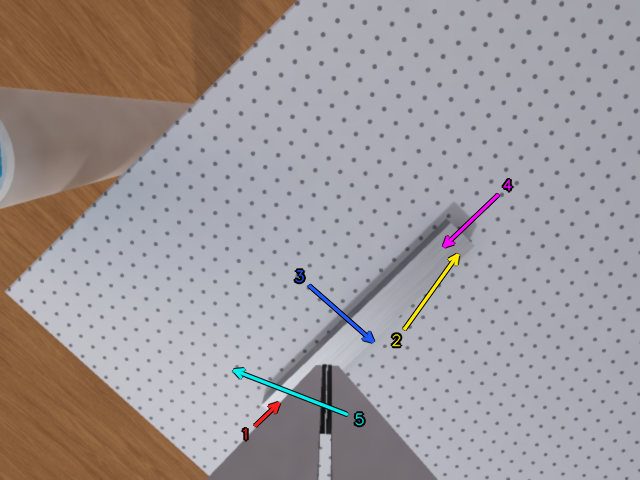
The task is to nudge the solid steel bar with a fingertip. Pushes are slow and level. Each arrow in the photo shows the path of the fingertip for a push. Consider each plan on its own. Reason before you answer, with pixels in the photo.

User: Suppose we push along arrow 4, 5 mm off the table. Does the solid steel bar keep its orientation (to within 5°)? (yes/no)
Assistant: Center of mass: (361, 325)
Path: (497, 195) to (444, 245)
The line of the push goes through the center of mass.
That leaves almost no lever to turn it.
Answer: yes

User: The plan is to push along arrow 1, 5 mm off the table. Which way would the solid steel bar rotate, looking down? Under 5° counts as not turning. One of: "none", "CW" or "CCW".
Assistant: Center of mass: (361, 325)
Path: (255, 425) to (278, 403)
The line of the push goes through the center of mass.
That leaves almost no lever to turn it.
Answer: none

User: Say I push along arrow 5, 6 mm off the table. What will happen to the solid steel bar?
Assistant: Center of mass: (361, 325)
Path: (346, 414) to (234, 370)
Looking along the push, its line passes 75 mm left of the center of mass.
Pushing on the left turns it clockwise.
Answer: It slides, and turns clockwise by about 25° (seen from above).
